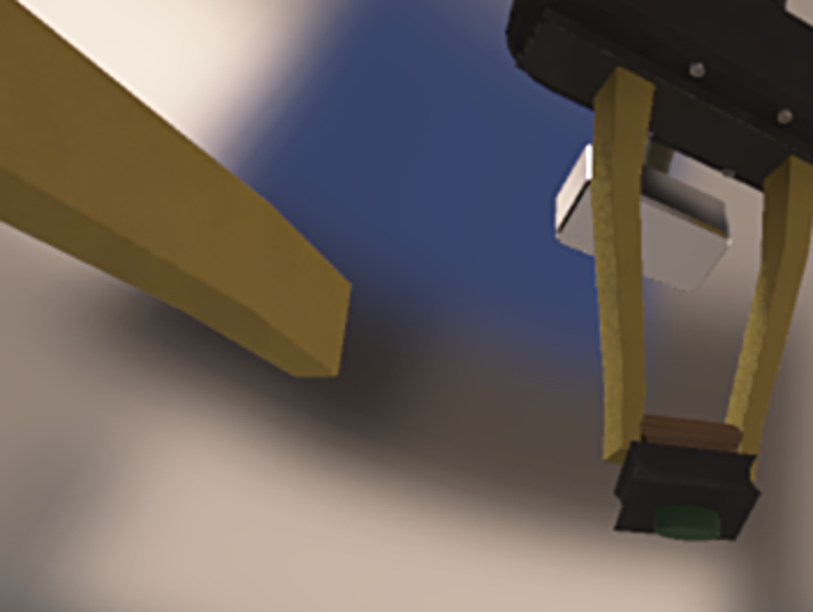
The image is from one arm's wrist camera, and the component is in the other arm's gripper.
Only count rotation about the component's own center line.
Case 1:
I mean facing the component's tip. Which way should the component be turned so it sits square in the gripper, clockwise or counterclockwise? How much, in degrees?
Clockwise, 15.7°

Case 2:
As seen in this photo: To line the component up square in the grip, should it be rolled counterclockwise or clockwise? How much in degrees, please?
Clockwise, 15.7°

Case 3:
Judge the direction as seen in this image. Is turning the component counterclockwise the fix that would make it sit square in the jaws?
No
